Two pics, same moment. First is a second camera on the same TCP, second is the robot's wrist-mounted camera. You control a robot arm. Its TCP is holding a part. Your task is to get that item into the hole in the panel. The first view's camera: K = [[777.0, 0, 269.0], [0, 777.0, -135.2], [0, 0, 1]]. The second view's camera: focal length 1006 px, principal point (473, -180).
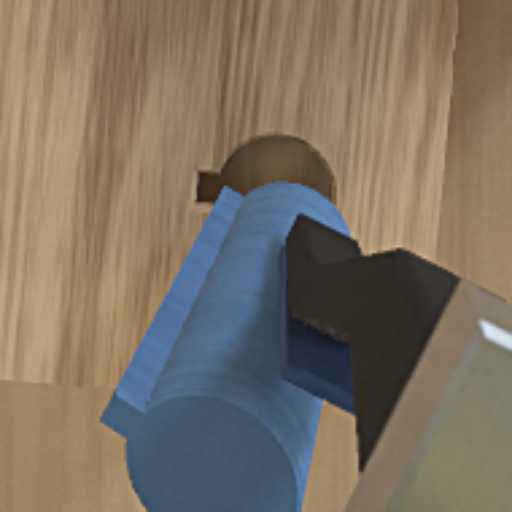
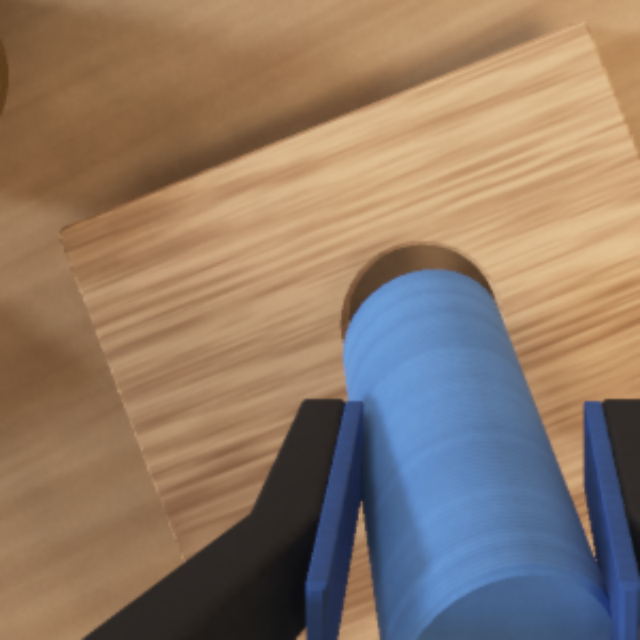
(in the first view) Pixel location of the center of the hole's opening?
(273, 196)
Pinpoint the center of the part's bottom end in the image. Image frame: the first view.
(290, 239)
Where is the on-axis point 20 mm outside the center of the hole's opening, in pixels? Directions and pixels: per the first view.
(277, 246)
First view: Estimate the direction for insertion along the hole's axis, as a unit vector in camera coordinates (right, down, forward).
[-0.03, 0.00, 1.00]
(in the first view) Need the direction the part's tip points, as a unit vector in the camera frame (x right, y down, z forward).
[0.22, -0.12, 0.97]
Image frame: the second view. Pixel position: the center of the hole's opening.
(422, 323)
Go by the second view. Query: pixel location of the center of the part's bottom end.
(423, 342)
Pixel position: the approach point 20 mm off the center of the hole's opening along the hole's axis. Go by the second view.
(413, 395)
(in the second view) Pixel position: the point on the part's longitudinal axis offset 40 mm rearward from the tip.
(487, 593)
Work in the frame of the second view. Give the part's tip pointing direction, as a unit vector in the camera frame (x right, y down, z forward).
[-0.21, -0.14, 0.97]
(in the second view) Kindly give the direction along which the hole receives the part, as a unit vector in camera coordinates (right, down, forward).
[0.01, 0.02, 1.00]
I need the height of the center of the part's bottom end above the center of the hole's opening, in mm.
13 mm
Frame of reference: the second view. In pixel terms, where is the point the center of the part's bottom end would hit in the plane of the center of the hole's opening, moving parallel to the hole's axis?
(428, 301)
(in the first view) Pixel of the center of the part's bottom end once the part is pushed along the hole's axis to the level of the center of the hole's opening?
(287, 208)
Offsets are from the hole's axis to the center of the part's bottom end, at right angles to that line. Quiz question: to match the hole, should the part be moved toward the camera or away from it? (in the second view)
Away from it
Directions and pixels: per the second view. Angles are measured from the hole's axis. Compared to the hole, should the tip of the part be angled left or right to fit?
Right.
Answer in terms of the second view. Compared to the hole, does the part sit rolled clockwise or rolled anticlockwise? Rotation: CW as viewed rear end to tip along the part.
clockwise
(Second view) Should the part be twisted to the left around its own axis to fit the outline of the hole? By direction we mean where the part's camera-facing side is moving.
yes
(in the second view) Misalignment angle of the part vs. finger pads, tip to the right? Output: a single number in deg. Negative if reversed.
-12.2
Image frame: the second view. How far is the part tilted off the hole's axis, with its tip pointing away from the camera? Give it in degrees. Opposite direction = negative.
-8.2
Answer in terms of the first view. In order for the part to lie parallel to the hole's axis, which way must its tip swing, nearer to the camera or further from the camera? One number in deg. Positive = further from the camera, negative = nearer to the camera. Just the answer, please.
5.8
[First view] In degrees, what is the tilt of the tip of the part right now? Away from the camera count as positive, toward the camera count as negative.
-5.8°
